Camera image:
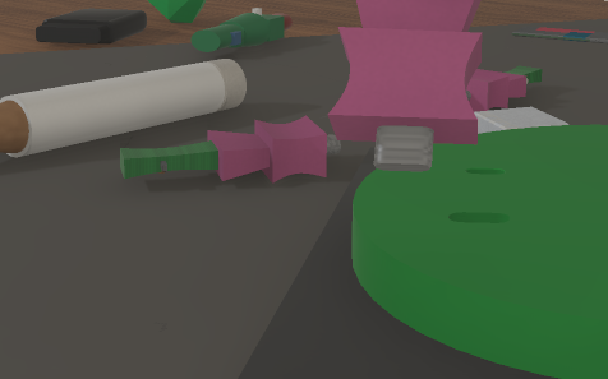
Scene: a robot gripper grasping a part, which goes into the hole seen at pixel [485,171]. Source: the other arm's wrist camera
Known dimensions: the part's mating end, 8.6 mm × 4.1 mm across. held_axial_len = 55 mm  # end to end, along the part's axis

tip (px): [402, 167]
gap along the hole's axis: 24 mm
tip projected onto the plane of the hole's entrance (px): [398, 318]

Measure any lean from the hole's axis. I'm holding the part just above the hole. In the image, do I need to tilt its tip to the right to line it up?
Yes

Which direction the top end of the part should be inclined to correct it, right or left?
It should be inclined to the left.

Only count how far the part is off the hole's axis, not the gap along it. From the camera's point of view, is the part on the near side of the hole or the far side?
The near side.

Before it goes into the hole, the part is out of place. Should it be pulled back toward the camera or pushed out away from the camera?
Pushed out

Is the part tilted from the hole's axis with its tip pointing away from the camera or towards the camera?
towards
